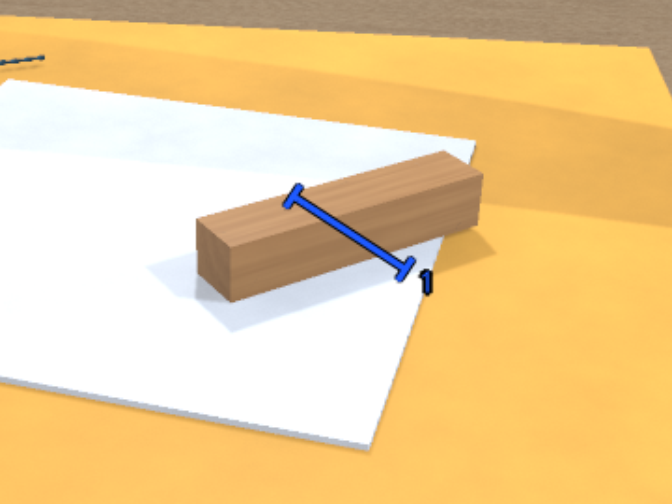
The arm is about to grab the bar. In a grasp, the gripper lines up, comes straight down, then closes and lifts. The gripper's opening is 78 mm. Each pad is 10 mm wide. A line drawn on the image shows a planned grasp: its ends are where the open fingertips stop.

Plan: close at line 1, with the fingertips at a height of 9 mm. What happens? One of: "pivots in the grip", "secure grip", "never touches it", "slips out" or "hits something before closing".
secure grip
